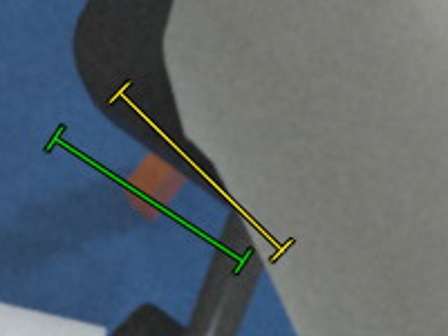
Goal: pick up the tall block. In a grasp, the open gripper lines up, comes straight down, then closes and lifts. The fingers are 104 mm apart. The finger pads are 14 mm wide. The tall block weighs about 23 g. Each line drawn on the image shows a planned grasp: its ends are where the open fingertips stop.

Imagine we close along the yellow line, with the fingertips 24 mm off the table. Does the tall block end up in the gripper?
Yes.
